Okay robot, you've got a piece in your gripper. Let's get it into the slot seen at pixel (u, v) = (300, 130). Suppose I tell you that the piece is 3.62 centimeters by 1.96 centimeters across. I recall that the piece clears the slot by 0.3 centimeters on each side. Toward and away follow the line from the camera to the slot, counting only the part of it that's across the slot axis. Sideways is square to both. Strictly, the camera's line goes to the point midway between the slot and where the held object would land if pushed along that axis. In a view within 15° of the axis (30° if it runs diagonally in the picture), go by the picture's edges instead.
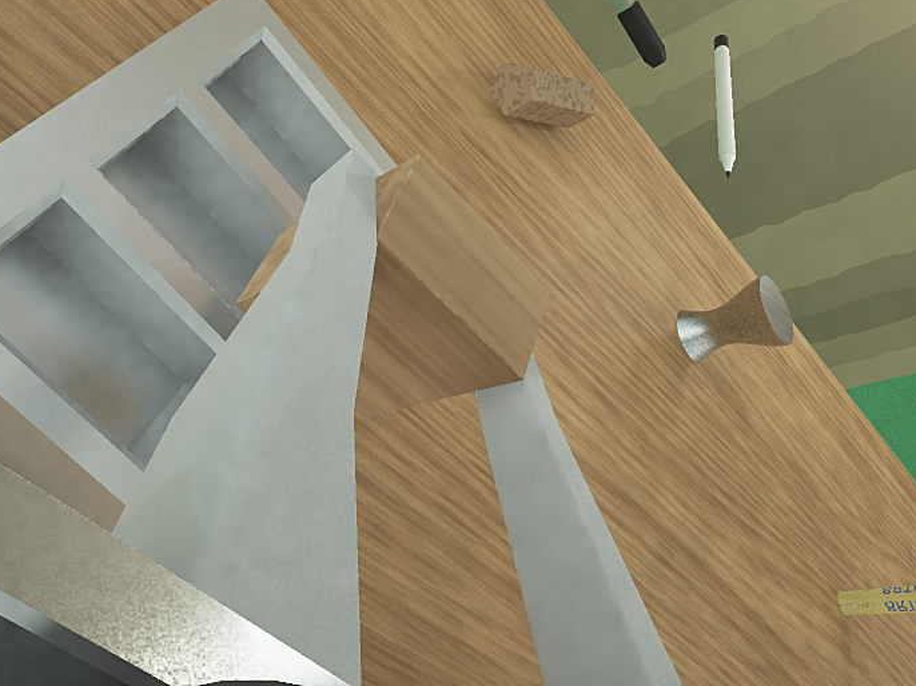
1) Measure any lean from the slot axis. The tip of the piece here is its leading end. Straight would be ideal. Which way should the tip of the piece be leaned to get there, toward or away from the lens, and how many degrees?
Toward the lens, 6°
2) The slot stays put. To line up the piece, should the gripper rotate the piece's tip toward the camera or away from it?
Rotate the tip 6° toward the camera.
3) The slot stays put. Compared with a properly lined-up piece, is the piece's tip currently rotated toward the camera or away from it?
The tip is rotated 6° away from the camera.
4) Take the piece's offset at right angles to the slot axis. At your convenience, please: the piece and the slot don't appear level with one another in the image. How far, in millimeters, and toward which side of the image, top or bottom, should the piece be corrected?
Toward the top, 38.7 mm
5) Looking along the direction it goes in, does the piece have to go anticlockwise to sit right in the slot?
No
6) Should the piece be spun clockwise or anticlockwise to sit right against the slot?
clockwise
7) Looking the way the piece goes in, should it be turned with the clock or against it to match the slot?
With it
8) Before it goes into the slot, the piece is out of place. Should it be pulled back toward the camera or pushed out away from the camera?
Pushed out
